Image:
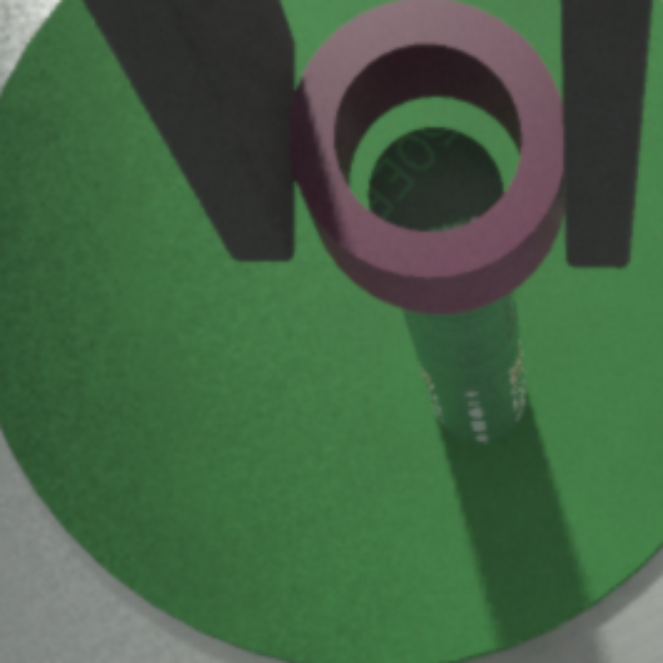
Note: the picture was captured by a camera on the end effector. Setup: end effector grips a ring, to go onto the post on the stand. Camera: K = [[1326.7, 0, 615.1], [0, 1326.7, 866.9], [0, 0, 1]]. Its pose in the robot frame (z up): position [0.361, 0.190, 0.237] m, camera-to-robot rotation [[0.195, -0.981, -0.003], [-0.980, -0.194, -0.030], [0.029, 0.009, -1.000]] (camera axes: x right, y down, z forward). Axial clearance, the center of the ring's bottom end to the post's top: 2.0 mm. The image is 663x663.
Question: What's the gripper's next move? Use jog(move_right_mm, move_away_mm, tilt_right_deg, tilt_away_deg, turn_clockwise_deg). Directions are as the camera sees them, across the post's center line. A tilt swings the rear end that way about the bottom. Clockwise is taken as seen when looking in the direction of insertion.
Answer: jog(-0.4, 0.1, 0, 0, 0)
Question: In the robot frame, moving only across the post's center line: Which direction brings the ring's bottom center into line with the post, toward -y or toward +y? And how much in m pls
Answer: 0.000 m
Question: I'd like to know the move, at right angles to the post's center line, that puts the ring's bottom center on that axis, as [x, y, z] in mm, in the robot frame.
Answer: [0.0, 0.4, 0.0]
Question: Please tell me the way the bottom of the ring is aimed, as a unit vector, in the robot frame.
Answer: [0.00, 0.00, -1.00]
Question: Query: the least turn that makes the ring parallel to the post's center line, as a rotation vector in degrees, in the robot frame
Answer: [0, 0, 0]
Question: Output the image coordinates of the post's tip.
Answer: (436, 195)
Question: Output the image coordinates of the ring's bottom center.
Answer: (437, 185)
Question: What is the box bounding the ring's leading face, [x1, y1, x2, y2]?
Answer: [307, 55, 567, 315]
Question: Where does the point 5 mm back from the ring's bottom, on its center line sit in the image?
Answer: (432, 159)
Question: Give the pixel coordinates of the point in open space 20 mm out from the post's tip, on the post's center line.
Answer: (411, 79)
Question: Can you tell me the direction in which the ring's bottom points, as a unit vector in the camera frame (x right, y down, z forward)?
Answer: [-0.03, -0.01, 1.00]
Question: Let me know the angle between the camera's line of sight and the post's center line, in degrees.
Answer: 27
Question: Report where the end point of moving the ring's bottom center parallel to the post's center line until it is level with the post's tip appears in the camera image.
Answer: (440, 195)
